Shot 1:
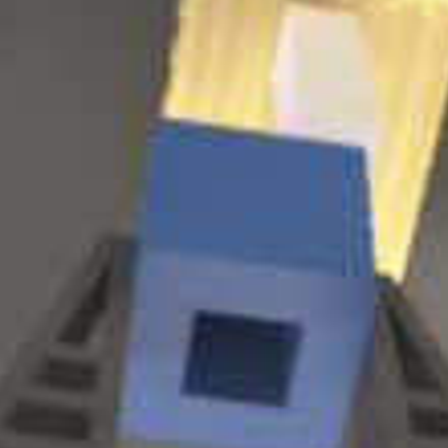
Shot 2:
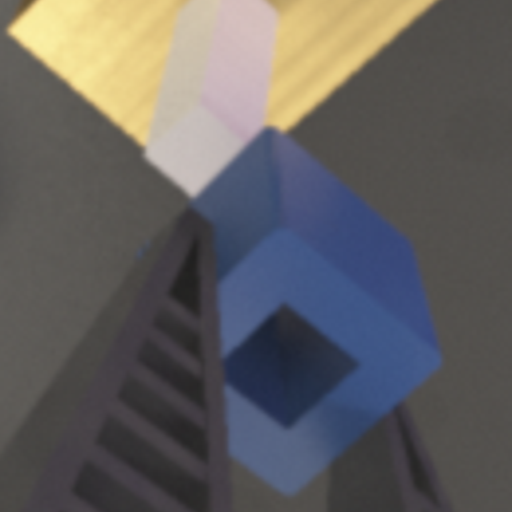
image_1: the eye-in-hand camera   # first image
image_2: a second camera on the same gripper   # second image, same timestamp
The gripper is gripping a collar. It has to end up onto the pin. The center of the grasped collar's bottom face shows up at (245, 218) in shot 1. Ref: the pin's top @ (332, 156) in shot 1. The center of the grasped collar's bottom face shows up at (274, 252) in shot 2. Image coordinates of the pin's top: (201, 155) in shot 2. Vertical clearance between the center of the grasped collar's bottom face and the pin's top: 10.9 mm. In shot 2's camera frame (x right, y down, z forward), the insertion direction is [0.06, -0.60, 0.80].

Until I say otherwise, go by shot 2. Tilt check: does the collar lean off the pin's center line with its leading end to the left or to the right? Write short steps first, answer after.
Leading end at (274, 252)
20 mm back along its center line: (285, 367)
If it were straight, that would be at (259, 387)
The difference has a component of 22.0 px to the right
At about 12.4 px/mm, that's 22.0 / 12.4 = 1.8 mm
Its back end leans asin(1.8 / 20) = 5° that way, so its leading end points to the left
Final answer: left

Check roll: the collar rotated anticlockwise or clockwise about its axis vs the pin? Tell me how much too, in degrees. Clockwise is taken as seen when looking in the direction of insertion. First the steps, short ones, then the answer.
Across its leading end, its midline runs from (206, 317) to (344, 184)
Matched to the pin, that would run from (205, 316) to (345, 185)
So it's rolled about 1° anticlockwise
Final answer: anticlockwise, 1°

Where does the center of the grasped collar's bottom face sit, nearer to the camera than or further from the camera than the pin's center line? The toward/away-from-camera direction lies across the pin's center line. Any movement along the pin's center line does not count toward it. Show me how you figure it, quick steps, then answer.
Shot 2: leading end at (274, 252), pin at (201, 155)
Shot 1: leading end at (245, 218), pin at (332, 156)
Let g be the gap along the axis, d the offset away from shot 2's camera, and s the offset to the right in shot 2
s ≈ 8.0 mm
In shot 2 it looks 7.3 mm out along the axis: 0.51 g + 0.86 d - 0.04 s = 7.3
In shot 1 it looks 4.2 mm out along the axis: 0.39 g - 0.88 d + 0.26 s = 4.2
Solving: g = 10.9 mm, d = 2.4 mm
Final answer: further

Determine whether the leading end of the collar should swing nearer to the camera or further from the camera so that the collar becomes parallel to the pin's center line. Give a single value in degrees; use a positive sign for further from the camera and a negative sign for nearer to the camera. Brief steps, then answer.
Leading end at (274, 252)
20 mm back along its center line: (285, 367)
If it were straight, that would be at (259, 387)
The difference has a component of 22.4 px nearer to the camera
At about 9.81 px/mm, that's 22.4 / 9.81 = 2.3 mm
Its back end leans asin(2.3 / 20) = 7° that way, so its leading end points further from the camera
Final answer: -7

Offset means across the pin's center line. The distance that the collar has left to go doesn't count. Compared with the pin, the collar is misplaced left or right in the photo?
Right

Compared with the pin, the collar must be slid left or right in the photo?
Left

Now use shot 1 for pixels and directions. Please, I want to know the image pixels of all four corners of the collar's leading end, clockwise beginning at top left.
(155, 113), (369, 145), (327, 315), (129, 287)

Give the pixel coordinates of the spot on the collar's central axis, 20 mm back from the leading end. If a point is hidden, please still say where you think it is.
(241, 359)

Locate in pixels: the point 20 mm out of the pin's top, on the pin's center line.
(346, 251)

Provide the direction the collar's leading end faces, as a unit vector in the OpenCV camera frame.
[0.02, -0.60, 0.80]

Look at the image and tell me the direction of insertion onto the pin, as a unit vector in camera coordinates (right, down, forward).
[-0.01, -0.48, 0.88]

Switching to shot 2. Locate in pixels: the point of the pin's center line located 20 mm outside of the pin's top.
(179, 273)

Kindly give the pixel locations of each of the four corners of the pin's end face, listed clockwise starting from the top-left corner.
(143, 154), (199, 103), (260, 156), (203, 206)

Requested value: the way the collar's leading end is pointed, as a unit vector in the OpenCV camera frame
[-0.05, -0.52, 0.86]

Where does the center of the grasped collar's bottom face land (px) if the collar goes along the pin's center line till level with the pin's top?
(280, 190)

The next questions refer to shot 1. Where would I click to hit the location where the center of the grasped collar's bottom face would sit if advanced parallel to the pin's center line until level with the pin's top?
(243, 169)

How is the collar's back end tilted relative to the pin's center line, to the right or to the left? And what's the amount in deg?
left, 2°

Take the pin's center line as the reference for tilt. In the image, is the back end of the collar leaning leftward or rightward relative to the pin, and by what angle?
Leftward, 2°

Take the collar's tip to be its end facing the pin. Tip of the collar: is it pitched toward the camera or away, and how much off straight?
Toward, 8°

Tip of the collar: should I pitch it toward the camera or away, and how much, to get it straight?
Away, 8°
